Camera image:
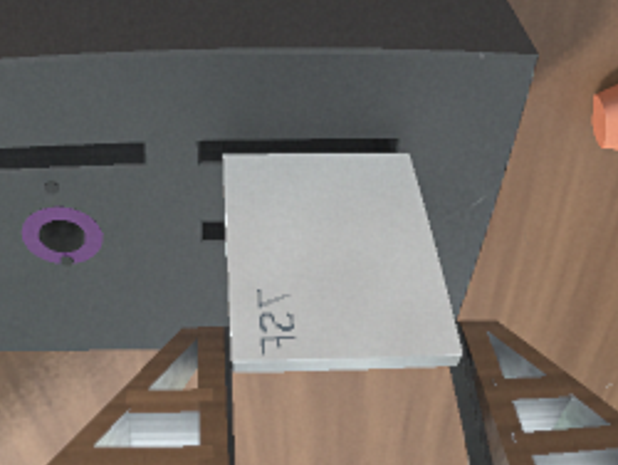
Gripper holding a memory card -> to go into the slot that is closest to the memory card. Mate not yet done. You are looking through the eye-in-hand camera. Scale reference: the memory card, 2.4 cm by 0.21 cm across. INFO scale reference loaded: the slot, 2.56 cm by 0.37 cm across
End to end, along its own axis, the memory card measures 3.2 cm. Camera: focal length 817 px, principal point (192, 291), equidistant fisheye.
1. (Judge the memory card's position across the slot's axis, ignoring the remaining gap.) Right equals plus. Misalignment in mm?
2.1 mm
